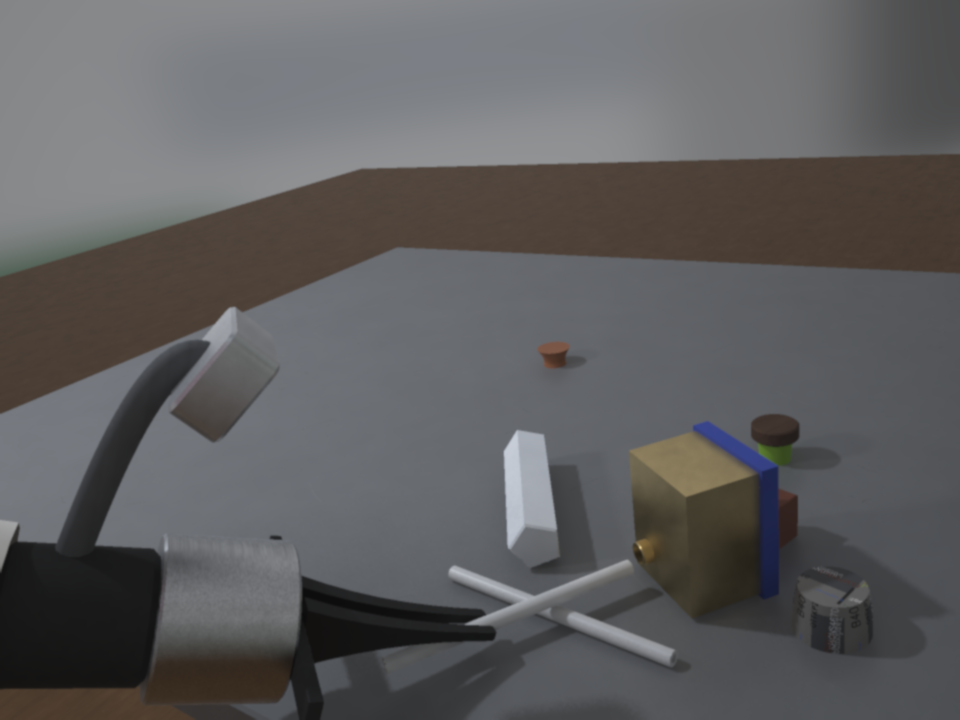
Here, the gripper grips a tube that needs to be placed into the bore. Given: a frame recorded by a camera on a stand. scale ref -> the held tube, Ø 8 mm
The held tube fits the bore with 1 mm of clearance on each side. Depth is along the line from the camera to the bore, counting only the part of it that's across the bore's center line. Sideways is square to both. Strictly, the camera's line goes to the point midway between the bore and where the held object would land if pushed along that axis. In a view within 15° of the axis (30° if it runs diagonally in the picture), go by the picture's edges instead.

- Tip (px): (629, 567)
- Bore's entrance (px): (638, 554)
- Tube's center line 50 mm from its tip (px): (545, 600)
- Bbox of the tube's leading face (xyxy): [625, 559, 634, 574]
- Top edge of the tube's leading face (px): (626, 559)
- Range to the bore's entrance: 47.0 cm
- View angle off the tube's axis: 65.3°
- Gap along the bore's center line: 6.7 mm
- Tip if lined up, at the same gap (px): (626, 557)
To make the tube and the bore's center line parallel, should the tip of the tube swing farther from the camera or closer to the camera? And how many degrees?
Closer, 3.7°
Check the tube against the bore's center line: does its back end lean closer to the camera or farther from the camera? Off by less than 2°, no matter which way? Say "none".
Closer
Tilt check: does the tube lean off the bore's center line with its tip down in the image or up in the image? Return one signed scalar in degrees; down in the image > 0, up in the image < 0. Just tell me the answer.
-2.7
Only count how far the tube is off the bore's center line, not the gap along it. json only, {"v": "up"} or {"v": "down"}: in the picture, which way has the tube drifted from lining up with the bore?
{"v": "down"}
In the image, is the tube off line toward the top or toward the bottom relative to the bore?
Toward the bottom
